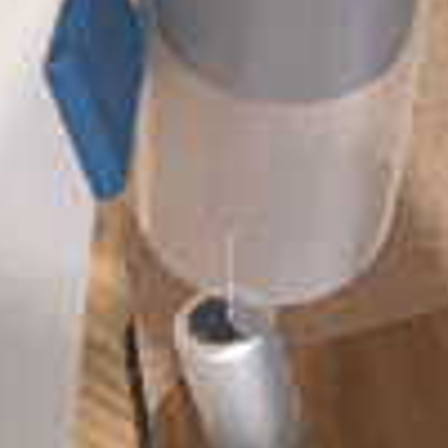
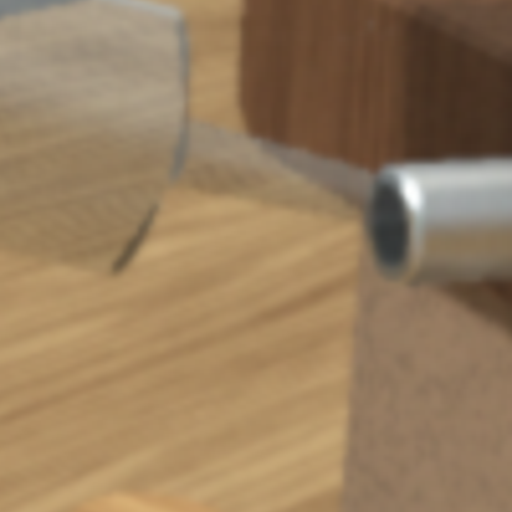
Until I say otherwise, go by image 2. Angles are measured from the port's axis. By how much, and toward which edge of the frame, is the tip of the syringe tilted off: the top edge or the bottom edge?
17° toward the bottom edge
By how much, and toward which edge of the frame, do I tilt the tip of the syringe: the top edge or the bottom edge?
17° toward the top edge
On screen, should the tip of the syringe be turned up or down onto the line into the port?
up
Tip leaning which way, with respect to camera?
Toward the camera.
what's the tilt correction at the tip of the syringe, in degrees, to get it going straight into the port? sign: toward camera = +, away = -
-8°
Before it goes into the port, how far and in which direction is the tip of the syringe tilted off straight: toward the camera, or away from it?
8° toward the camera
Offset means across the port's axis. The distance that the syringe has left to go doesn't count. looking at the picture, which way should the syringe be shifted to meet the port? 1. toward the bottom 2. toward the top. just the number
1
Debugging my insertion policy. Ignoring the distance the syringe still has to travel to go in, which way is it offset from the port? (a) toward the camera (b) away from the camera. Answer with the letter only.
b
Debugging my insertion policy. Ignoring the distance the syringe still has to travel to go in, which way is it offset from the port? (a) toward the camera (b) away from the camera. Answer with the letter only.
b
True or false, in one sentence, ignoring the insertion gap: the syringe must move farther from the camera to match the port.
False, it must not move farther from the camera.
